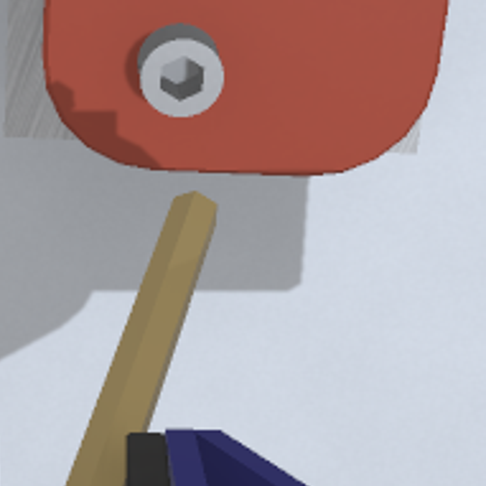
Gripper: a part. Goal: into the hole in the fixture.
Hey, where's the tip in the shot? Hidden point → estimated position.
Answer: x=195, y=208
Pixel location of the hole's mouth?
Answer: x=182, y=78
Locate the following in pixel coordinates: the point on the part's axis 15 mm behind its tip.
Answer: x=146, y=348
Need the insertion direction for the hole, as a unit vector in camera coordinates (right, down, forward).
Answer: [0.00, -0.37, 0.93]
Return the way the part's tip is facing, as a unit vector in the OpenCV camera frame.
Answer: [0.29, -0.55, 0.78]
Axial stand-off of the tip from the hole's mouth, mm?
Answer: 29 mm
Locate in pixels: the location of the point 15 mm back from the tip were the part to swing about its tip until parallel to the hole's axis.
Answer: x=217, y=312
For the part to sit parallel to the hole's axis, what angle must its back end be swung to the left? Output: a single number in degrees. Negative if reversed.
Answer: -19
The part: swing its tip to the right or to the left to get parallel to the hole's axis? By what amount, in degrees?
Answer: 19 deg left
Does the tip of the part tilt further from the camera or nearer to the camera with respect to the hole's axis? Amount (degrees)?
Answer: 9 deg nearer
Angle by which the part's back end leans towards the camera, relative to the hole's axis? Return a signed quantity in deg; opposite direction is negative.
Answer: -9
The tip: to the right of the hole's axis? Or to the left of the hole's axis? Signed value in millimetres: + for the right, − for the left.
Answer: -1
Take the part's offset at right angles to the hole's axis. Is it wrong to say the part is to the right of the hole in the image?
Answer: Yes
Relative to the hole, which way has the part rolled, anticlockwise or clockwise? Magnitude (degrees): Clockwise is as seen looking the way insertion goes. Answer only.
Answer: 3 deg anticlockwise
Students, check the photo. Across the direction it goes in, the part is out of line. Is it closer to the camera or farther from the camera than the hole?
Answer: Closer
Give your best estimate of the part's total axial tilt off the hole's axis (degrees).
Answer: 21
